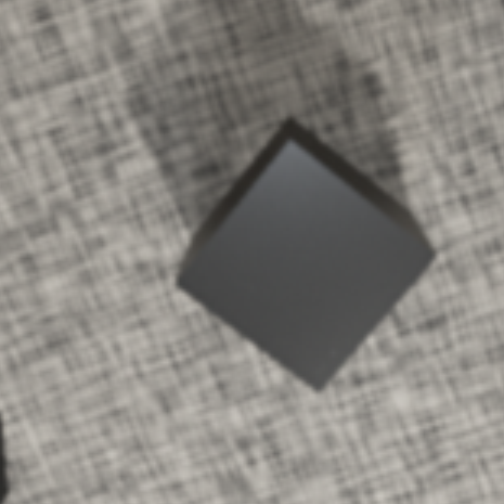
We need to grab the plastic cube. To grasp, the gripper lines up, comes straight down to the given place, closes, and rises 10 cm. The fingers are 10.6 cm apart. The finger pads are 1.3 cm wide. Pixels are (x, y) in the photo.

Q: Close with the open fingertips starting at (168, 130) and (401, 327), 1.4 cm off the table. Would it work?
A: Yes.
